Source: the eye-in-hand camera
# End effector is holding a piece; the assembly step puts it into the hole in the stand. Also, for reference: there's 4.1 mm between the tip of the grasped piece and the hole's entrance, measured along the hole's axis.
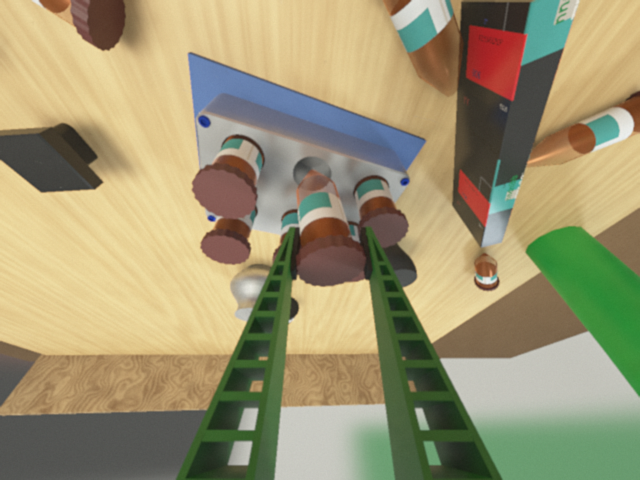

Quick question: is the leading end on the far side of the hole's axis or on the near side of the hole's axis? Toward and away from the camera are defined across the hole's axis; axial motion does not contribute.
near side
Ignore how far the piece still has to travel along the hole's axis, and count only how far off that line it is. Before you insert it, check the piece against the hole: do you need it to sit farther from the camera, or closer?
Farther
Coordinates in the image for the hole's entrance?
(312, 174)
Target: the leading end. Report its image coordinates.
(312, 173)
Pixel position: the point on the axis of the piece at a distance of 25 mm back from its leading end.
(317, 195)
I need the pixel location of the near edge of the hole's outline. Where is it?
(312, 156)
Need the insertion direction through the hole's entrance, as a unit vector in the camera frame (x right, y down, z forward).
[-0.03, -0.75, 0.67]
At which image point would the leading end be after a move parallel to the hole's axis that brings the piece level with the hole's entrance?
(312, 170)
